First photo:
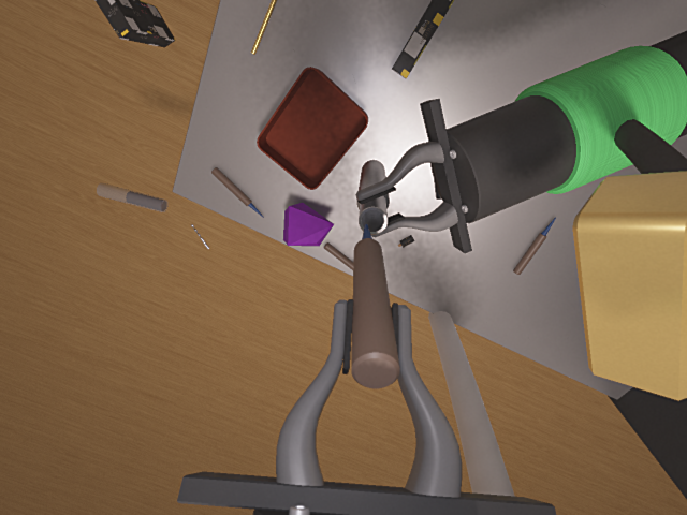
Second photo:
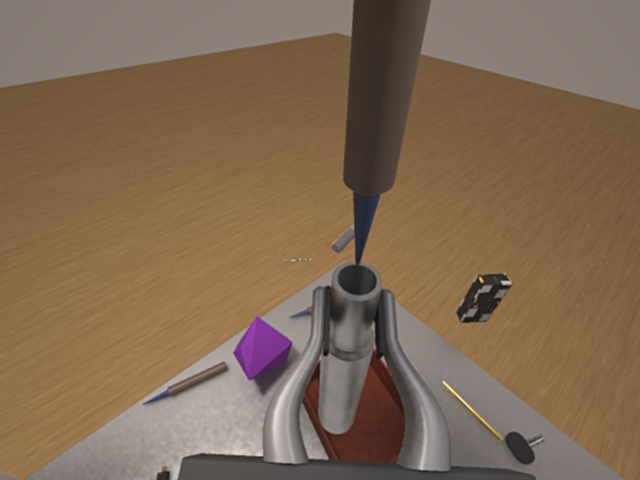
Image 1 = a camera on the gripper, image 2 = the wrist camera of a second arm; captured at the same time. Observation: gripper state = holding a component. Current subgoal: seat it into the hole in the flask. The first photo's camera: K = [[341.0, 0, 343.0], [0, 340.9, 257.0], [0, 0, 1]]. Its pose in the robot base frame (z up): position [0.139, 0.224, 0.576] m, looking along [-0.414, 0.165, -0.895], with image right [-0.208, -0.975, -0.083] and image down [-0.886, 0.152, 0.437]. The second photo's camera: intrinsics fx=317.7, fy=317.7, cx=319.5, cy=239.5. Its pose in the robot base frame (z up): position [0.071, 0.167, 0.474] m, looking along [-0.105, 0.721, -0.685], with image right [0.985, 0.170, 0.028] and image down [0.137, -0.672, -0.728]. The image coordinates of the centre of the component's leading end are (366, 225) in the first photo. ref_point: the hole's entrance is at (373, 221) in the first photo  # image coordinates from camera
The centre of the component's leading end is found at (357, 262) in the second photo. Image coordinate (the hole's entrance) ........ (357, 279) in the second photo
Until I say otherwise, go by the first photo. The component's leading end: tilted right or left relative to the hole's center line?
left
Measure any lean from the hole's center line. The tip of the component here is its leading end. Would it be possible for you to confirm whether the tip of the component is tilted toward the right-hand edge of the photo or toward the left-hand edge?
It is tilted toward the left-hand edge.
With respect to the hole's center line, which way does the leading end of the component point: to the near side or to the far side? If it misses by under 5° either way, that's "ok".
ok
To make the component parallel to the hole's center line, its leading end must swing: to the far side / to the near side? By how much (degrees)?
0°
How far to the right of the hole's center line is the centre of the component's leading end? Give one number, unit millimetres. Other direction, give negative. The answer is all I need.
-3.7
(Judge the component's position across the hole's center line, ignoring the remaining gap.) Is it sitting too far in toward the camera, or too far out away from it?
Too far out away from it
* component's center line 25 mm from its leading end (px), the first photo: (367, 244)
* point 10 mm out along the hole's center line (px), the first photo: (373, 227)
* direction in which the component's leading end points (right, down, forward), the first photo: [0.04, -0.45, 0.89]
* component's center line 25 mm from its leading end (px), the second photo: (365, 203)
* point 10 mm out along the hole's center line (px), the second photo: (360, 258)
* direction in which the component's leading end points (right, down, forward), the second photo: [0.00, 0.70, 0.71]
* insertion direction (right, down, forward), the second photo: [-0.02, 0.73, 0.69]
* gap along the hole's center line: 3.8 mm
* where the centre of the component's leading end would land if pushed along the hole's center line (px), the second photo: (356, 270)
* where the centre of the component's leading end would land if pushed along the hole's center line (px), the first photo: (366, 223)
